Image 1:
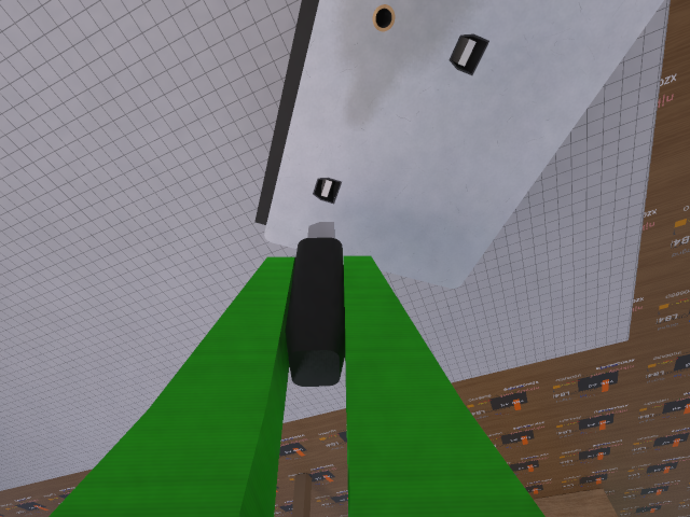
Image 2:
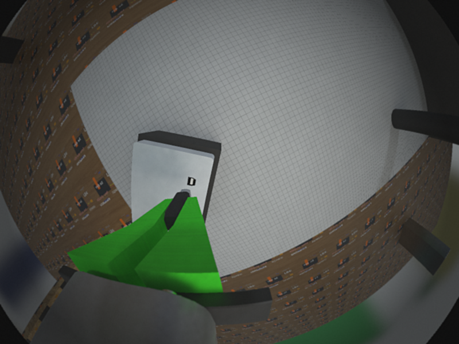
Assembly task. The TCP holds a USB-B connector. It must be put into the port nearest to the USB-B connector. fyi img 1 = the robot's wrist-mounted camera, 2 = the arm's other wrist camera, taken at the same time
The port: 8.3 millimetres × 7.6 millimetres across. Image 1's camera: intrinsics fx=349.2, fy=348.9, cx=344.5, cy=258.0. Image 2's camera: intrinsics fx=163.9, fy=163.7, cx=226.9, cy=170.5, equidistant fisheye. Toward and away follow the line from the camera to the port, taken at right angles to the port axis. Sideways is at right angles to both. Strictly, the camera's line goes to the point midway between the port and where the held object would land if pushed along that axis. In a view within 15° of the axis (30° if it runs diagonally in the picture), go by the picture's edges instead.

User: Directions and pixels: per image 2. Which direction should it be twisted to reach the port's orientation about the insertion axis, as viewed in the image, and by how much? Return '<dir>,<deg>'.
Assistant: clockwise,19

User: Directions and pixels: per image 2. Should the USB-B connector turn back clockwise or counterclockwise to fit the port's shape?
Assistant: clockwise

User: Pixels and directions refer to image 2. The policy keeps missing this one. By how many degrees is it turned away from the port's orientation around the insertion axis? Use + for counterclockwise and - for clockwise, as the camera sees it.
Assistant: 19°
